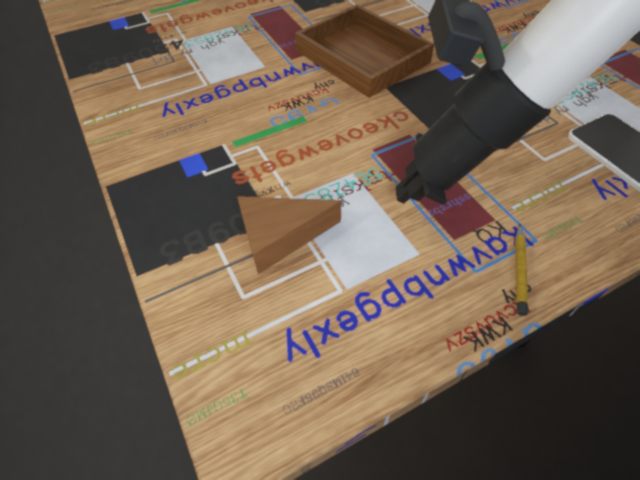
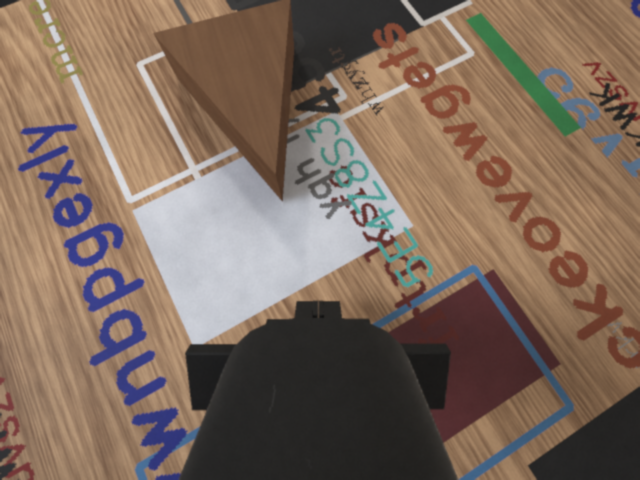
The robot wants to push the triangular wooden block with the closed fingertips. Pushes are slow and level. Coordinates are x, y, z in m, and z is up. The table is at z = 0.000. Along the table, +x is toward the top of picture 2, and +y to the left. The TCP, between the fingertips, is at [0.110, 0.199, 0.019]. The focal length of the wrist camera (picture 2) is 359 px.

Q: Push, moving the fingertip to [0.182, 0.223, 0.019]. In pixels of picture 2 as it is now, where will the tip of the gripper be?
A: [273, 170]

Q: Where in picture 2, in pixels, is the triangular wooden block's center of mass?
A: [245, 86]

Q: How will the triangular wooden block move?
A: It slides along with almost no turn.

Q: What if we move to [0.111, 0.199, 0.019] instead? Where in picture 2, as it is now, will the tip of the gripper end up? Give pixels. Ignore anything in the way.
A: [318, 306]

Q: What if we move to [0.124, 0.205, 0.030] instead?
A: [305, 275]
